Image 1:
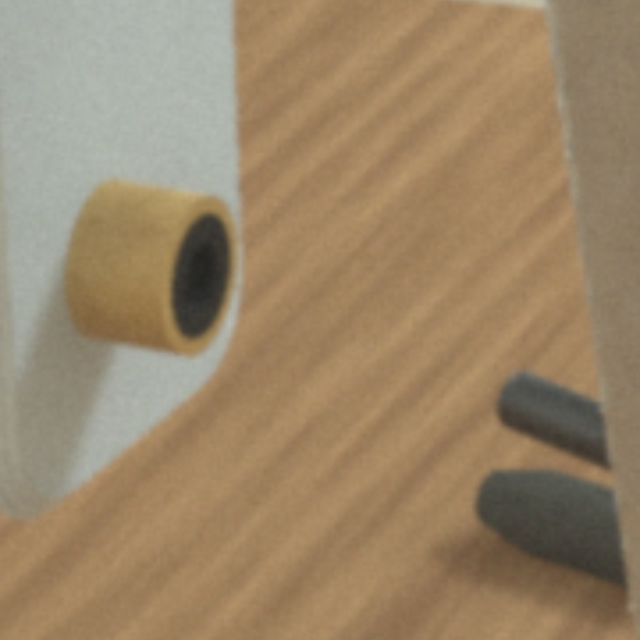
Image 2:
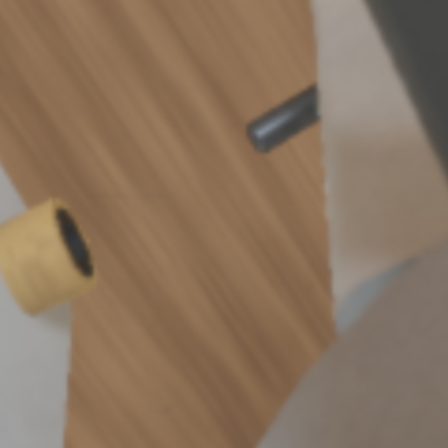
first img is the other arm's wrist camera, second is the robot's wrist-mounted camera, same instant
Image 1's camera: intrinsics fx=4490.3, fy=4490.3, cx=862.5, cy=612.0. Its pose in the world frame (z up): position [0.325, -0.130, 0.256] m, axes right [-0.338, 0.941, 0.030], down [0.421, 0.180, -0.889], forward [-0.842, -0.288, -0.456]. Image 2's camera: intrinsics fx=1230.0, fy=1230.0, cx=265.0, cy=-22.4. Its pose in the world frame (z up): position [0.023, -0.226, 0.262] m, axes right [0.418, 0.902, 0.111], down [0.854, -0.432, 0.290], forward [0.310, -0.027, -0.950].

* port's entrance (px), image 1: [200, 276]
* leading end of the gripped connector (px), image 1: [505, 394]
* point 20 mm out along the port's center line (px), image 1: [477, 325]
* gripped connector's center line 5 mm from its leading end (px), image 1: [574, 423]
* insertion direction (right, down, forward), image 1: [-0.94, -0.18, 0.29]
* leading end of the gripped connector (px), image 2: [251, 141]
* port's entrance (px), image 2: [74, 242]
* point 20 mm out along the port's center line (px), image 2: [238, 164]
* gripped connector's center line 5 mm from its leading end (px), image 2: [289, 118]
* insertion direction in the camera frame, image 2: [-0.90, 0.43, 0.03]
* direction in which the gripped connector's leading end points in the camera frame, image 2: [-0.85, 0.49, -0.20]
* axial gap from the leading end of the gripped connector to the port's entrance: 22.0 mm
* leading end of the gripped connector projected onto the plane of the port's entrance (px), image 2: [77, 224]
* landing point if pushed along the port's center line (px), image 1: [201, 339]
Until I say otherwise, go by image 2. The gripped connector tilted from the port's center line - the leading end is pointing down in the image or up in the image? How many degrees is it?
down, 6°
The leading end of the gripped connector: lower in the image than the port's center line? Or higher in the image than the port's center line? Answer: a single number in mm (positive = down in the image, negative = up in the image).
-1.7
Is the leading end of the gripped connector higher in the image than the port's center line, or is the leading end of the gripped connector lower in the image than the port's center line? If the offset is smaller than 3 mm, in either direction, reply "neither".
neither
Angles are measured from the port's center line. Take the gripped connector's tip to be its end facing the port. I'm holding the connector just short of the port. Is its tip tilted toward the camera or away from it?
Toward the camera.
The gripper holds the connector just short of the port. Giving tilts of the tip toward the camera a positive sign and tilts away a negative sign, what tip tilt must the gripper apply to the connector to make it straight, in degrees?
-12°
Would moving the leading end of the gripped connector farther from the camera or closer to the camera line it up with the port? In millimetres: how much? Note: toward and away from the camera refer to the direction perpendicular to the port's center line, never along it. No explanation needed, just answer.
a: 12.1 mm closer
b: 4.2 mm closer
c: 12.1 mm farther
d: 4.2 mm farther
b
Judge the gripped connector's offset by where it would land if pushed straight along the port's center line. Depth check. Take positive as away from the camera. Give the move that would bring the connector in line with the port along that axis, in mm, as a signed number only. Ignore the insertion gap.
-4.2
